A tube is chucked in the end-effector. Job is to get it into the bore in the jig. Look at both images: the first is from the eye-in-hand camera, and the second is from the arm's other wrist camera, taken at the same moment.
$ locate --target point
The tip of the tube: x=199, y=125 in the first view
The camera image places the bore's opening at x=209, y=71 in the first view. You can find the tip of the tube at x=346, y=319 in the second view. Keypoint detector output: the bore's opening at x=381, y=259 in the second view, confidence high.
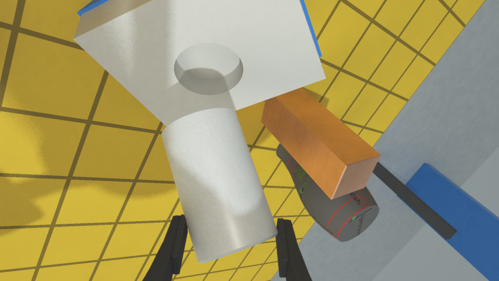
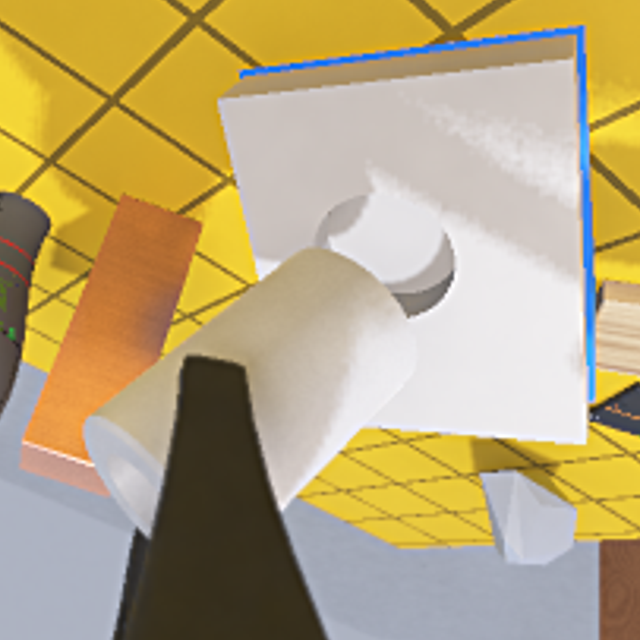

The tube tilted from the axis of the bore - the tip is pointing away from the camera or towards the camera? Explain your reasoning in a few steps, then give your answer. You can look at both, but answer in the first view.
If it were straight, the tube would be seen about 51° from end-on
It's seen about 71° from end-on
Its rear end leans 71 - 51 = 20° away from the camera, so its tip points towards the camera
So: Towards
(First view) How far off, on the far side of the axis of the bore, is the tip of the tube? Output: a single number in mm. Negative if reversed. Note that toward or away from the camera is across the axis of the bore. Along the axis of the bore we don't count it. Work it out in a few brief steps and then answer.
The first view: tip at x=199, y=125, bore at x=209, y=71
The second view: tip at x=346, y=319, bore at x=381, y=259
Let g be the gap along the axis, d the offset away from the first view's camera, and s the offset to the right in the first view
s ≈ -4.3 mm
In the first view it looks 22.8 mm out along the axis: 0.67 g + 0.74 d + 0.01 s = 22.8
In the second view it looks -1.4 mm across the axis (right is positive): -1.0 d = -1.4
Solving: g = 32.5 mm, d = 1.4 mm
So: 1.4
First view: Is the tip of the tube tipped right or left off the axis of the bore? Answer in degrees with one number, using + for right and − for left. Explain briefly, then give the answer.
Tip at x=199, y=125
50 mm back along its center line: x=237, y=242
If it were straight, that would be at x=199, y=241
The difference has a component of 39.2 px right
At about 2.77 px/mm, that's 39.2 / 2.77 = 14.2 mm
Its rear end leans asin(14.2 / 50) = 16° that way, so its tip points left
So: -16
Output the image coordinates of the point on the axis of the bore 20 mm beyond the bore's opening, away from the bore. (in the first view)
x=209, y=101
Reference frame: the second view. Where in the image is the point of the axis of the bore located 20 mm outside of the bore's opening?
x=360, y=304
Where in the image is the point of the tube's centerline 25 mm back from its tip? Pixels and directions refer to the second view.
x=259, y=396
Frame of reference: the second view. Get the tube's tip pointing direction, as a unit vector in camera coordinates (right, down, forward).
[0.70, -0.52, 0.50]
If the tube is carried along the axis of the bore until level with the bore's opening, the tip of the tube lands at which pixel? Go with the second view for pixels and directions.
x=383, y=242
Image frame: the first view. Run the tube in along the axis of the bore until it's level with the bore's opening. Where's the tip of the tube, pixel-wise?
x=200, y=73
